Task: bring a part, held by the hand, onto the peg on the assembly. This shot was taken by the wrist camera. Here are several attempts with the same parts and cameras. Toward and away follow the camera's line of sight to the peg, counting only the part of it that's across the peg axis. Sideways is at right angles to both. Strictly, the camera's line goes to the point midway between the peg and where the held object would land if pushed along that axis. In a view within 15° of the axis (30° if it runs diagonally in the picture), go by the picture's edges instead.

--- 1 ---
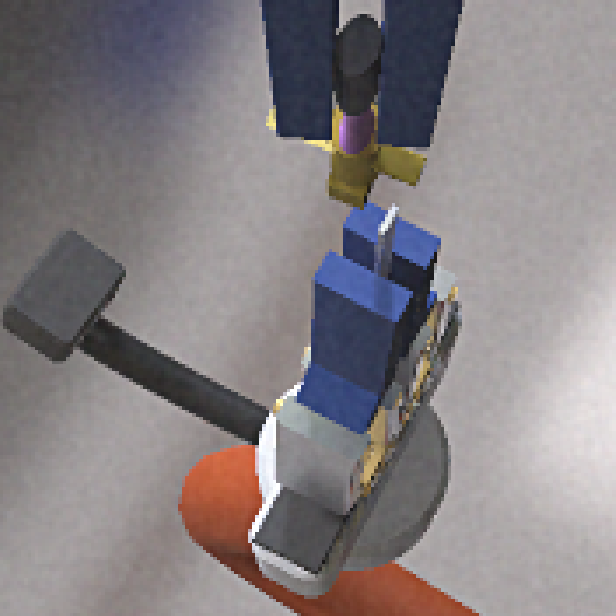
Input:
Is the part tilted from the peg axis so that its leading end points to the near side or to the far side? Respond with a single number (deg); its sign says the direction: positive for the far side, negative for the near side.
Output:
12
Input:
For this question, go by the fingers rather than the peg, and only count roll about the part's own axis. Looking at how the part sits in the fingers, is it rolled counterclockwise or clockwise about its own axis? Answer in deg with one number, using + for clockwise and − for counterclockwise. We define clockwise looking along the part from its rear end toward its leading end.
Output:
18
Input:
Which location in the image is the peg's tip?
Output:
(388, 218)
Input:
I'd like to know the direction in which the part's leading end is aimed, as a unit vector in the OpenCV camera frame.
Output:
[-0.07, -0.02, 1.00]

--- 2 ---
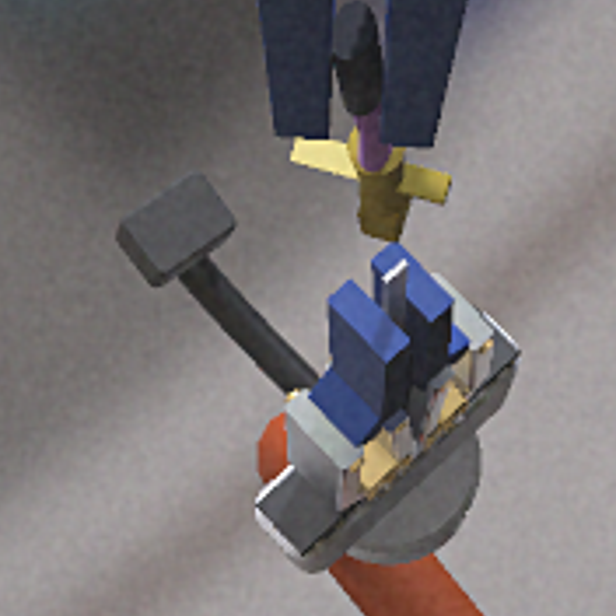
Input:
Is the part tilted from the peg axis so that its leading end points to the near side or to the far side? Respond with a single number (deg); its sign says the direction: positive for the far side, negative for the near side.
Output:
3
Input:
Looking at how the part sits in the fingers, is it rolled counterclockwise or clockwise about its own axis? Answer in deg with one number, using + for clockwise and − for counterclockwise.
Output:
14
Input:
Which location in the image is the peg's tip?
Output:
(395, 270)
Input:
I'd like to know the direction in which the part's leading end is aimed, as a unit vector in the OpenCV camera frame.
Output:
[0.03, 0.11, 0.99]

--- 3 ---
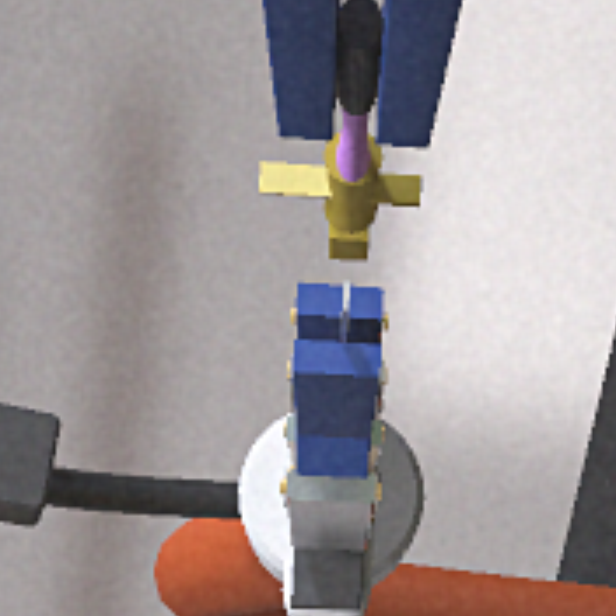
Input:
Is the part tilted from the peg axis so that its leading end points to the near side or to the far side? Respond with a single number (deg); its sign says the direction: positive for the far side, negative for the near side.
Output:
0
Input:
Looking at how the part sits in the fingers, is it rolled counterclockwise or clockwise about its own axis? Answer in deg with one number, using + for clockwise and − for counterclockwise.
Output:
0
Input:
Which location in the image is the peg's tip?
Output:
(346, 295)
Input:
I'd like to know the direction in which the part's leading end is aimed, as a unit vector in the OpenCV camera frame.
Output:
[-0.10, 0.19, 0.98]

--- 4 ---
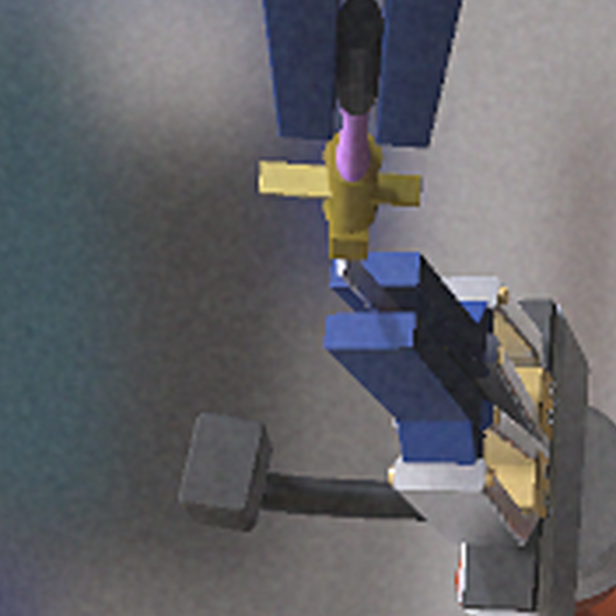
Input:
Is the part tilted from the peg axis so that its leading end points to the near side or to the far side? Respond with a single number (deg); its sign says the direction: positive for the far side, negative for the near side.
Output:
14
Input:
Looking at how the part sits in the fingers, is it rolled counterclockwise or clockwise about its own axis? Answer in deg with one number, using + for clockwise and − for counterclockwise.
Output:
0
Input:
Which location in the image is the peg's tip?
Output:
(341, 259)
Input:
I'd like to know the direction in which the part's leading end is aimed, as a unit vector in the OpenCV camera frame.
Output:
[-0.10, 0.19, 0.98]

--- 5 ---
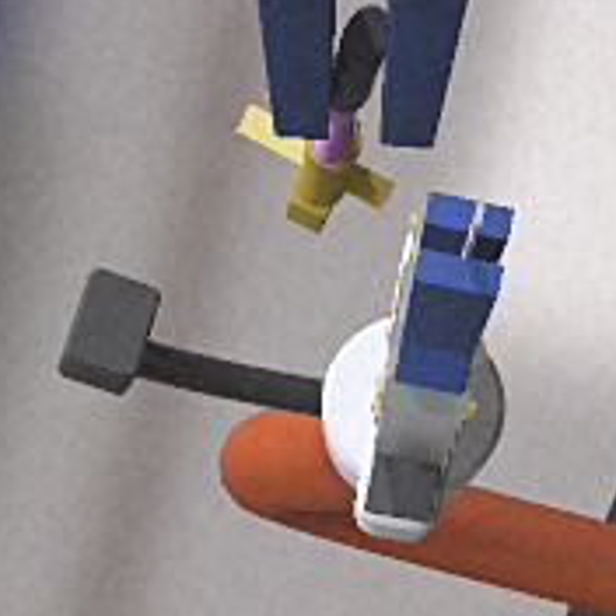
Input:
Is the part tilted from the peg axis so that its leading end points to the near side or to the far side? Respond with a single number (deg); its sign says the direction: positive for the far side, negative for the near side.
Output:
1
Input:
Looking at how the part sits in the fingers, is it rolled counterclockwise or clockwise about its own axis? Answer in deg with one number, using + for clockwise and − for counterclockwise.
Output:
23
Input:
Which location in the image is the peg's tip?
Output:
(480, 211)
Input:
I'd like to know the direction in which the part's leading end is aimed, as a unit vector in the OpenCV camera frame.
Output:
[-0.20, 0.07, 0.98]

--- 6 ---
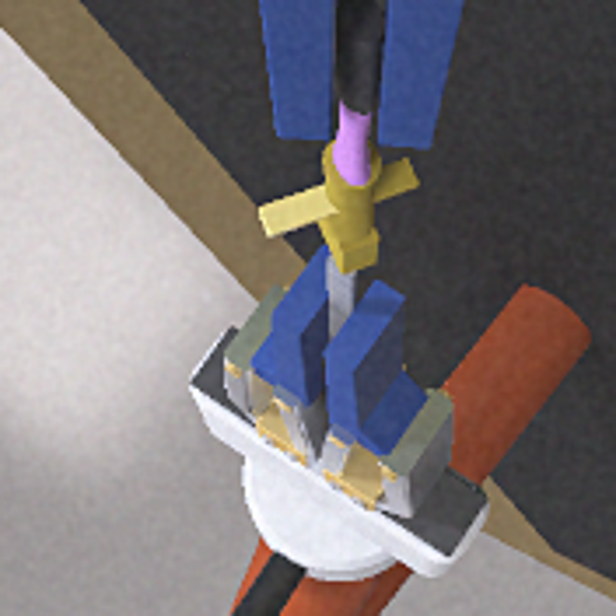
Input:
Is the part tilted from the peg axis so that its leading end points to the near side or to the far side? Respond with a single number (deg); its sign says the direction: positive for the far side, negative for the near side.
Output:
-4
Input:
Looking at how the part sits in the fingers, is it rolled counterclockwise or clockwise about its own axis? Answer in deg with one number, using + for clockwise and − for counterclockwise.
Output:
-26
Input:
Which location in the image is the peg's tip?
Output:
(341, 265)
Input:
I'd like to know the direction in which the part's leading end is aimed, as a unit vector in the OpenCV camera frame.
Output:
[-0.10, 0.23, 0.97]

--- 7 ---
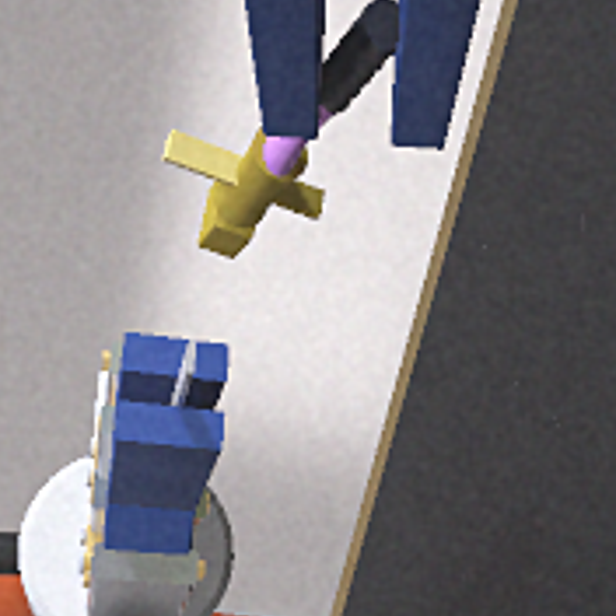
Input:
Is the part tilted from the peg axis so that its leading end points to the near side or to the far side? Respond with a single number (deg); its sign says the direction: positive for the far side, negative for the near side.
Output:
-4
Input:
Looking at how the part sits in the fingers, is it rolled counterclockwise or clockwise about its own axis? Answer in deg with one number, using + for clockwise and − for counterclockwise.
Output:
7
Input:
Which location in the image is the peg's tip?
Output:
(191, 356)
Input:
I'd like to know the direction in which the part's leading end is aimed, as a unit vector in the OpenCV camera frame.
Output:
[-0.47, 0.19, 0.86]

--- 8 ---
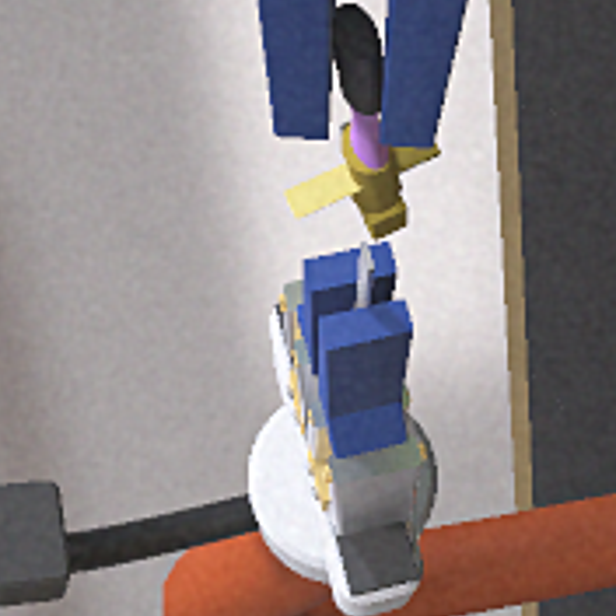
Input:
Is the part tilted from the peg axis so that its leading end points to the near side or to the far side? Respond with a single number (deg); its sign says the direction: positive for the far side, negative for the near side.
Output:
6
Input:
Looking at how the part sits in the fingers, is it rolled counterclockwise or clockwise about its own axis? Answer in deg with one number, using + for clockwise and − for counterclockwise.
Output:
-28
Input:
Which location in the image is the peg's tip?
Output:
(367, 255)
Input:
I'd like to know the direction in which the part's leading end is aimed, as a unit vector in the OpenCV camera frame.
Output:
[-0.01, 0.09, 1.00]
